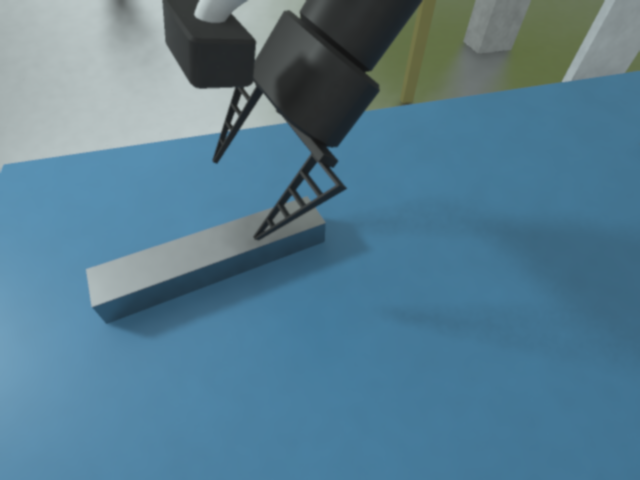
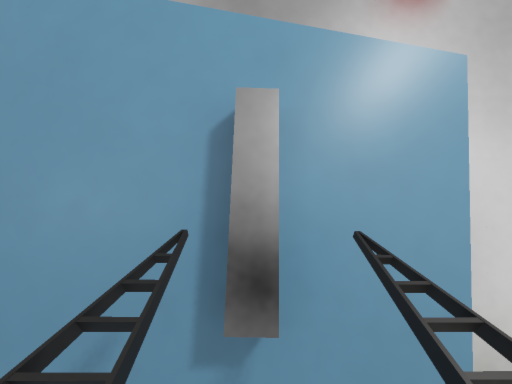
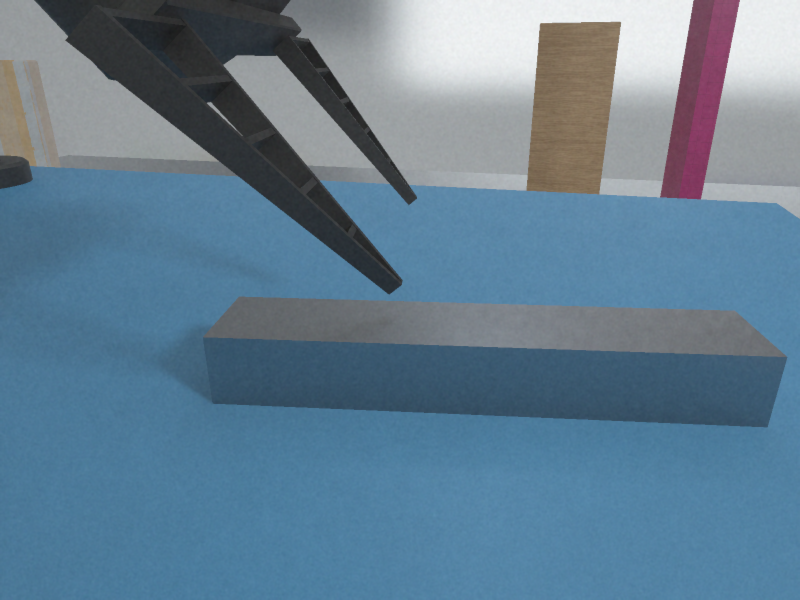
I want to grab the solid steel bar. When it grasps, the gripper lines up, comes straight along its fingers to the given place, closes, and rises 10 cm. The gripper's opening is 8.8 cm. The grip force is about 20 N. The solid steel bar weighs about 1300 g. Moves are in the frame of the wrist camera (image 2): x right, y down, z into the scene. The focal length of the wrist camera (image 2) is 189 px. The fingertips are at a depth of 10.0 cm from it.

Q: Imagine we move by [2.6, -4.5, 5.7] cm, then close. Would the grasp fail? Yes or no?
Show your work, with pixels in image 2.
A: Open fingertips: [244, 163] and [350, 164]
Their height above the table: 1.2 cm
Way in: a finger hits the solid steel bar at [243, 173].
Answer: Yes

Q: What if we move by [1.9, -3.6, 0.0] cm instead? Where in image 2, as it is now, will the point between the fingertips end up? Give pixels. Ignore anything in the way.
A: [307, 166]

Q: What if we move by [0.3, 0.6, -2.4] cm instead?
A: [284, 260]

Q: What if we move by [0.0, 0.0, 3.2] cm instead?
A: [268, 223]

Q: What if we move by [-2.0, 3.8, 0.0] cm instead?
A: [233, 305]

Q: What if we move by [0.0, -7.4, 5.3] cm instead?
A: [266, 127]

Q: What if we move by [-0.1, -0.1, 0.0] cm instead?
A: [268, 230]

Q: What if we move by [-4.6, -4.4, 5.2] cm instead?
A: [209, 164]
